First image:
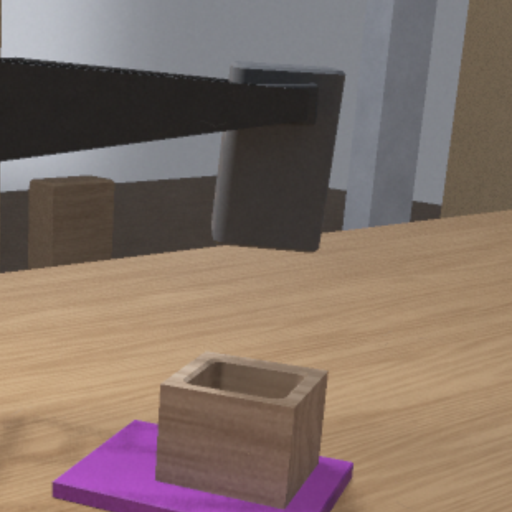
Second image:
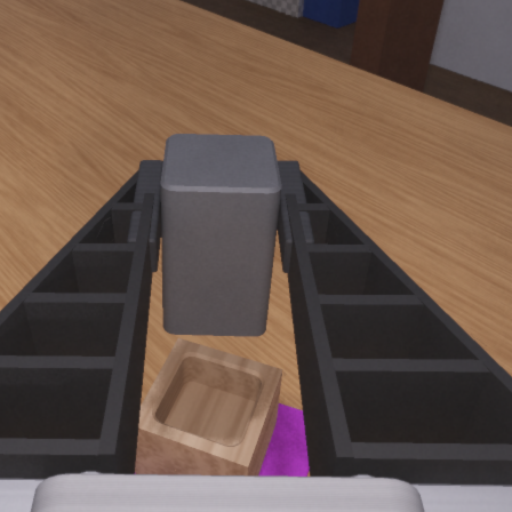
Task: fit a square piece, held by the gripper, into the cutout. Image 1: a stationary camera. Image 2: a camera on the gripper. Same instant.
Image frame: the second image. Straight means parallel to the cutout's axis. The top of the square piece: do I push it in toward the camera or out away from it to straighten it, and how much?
In toward the camera, 3 degrees
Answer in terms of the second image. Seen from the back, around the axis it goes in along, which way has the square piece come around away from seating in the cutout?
Counterclockwise
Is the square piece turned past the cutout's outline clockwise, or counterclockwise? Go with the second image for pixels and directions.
counterclockwise
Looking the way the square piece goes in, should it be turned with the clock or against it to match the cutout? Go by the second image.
With it
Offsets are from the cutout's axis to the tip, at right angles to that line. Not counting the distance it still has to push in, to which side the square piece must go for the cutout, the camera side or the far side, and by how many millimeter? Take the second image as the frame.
To the camera side, 1.2 mm.
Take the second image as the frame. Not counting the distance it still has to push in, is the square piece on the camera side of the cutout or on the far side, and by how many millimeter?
On the far side, 1.2 mm.
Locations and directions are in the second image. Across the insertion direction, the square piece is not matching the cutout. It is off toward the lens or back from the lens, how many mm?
Back from the lens, 1.2 mm.
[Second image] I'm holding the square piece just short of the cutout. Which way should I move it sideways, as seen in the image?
Left.
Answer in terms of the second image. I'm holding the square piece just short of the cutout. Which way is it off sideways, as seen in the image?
Right.
